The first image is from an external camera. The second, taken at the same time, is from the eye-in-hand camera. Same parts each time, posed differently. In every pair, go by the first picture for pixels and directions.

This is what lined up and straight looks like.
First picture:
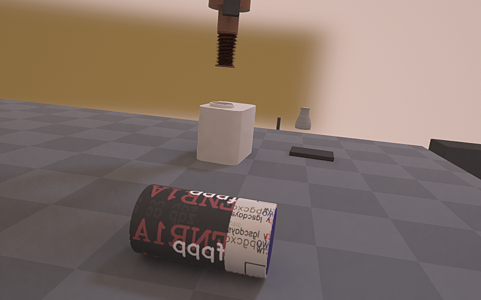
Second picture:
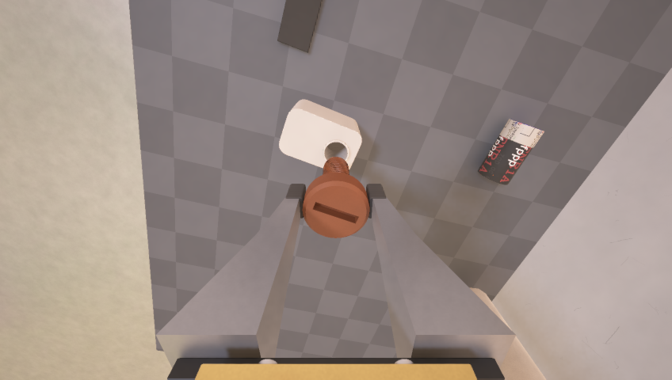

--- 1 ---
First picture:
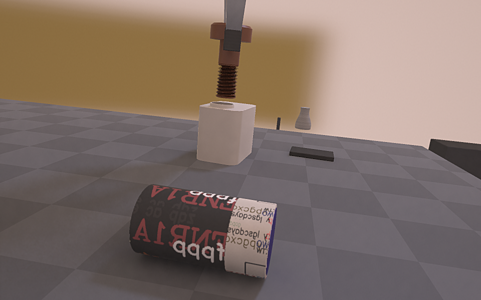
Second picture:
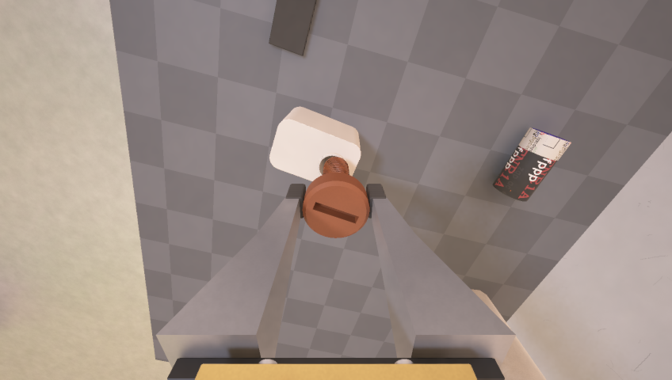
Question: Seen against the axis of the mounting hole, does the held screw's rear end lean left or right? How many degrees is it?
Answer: 1° right
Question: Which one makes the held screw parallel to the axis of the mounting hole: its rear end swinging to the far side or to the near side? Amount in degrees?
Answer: 2° to the far side

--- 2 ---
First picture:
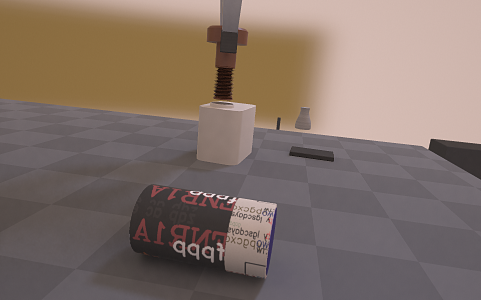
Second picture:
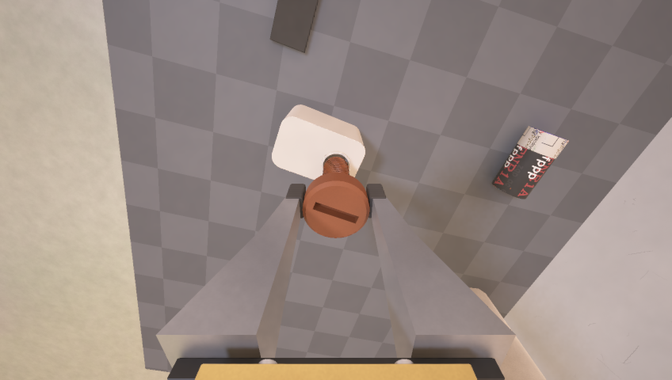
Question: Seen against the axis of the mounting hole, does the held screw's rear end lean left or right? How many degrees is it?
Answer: 0°
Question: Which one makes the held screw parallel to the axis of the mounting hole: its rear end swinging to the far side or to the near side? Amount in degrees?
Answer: 0°

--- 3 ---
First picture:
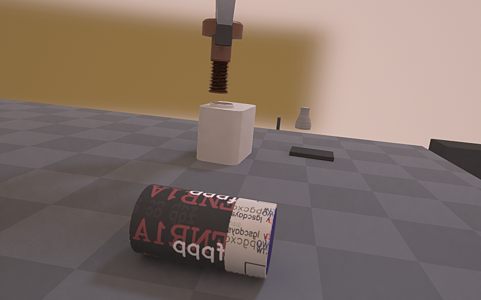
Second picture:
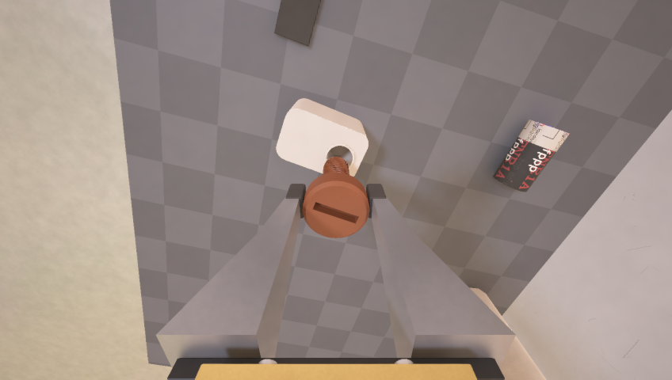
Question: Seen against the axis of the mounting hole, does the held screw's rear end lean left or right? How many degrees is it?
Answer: 0°
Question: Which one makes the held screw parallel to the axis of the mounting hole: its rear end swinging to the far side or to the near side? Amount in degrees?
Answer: 0°

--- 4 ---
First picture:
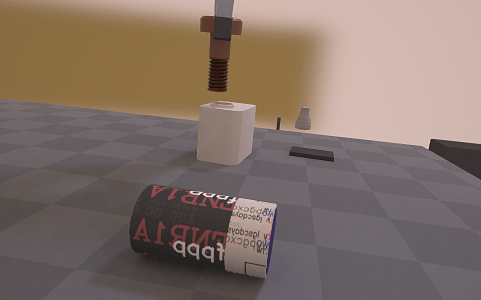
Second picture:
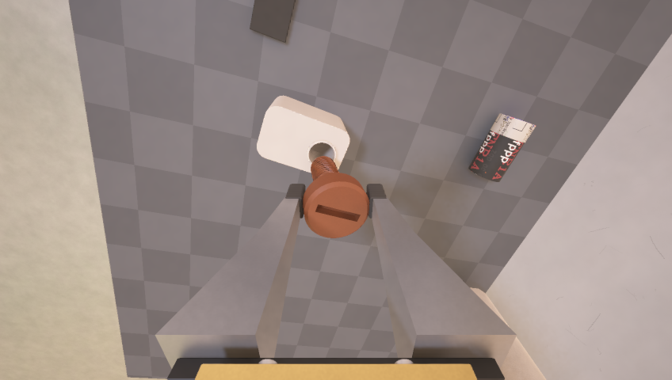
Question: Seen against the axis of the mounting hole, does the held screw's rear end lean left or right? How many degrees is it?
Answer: 0°
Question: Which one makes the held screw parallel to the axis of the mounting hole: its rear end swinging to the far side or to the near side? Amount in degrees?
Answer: 5° to the far side
